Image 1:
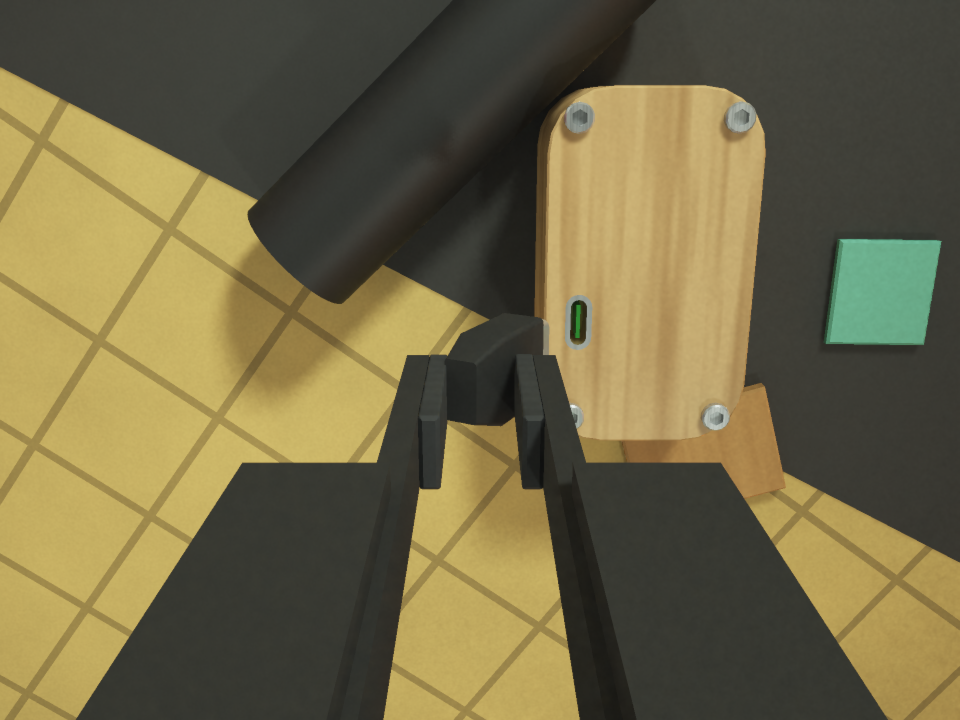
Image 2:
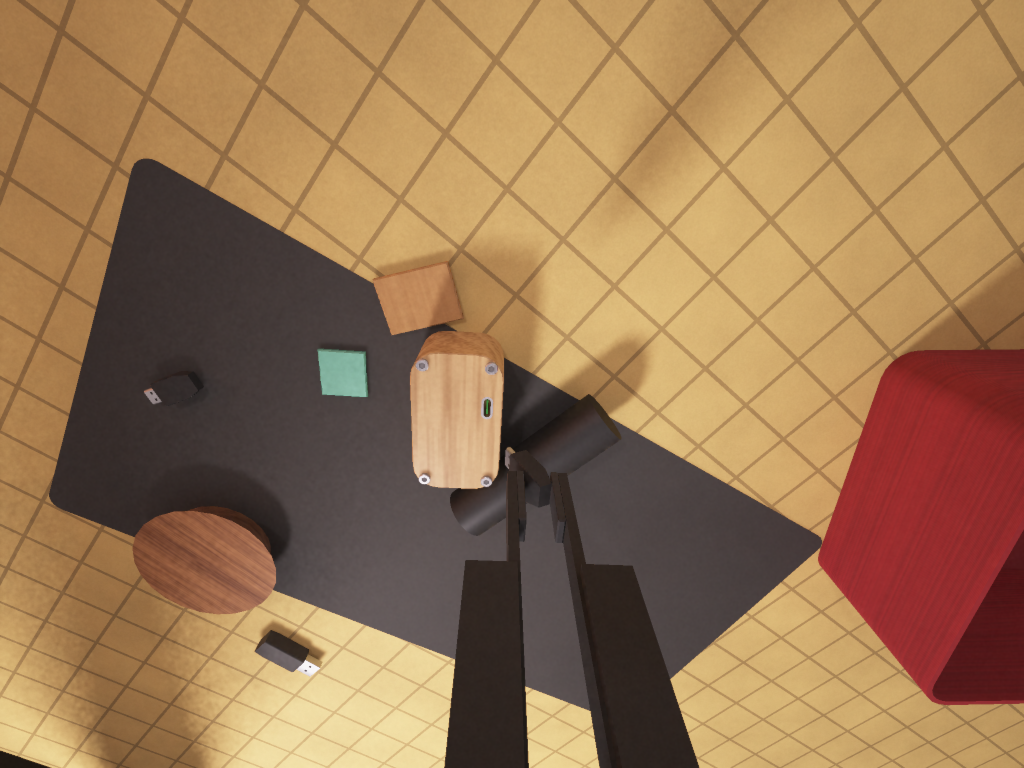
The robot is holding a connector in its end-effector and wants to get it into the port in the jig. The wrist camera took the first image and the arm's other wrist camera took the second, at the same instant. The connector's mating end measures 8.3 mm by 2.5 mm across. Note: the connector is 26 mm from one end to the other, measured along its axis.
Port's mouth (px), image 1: [578, 322]
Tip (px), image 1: [542, 344]
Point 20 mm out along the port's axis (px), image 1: [591, 351]
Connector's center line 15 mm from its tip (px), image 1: [499, 369]
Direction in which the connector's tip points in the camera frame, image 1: [0.47, -0.26, 0.84]
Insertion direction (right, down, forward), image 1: [0.00, -0.29, 0.96]
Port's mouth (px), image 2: [487, 408]
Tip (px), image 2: [507, 456]
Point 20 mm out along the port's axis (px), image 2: [485, 431]
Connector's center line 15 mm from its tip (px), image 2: [528, 477]
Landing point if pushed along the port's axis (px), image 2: [507, 417]
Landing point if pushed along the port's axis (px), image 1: [531, 300]
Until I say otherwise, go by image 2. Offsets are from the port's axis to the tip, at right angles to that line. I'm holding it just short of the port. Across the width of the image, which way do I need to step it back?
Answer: To the left.
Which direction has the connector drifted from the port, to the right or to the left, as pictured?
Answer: It has drifted to the right.
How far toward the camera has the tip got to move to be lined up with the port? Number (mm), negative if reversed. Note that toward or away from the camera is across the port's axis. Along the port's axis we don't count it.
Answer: 5
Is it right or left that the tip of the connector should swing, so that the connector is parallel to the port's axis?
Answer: Right
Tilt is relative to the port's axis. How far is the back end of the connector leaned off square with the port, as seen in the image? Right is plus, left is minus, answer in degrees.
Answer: 28°
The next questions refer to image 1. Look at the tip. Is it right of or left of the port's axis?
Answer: Left
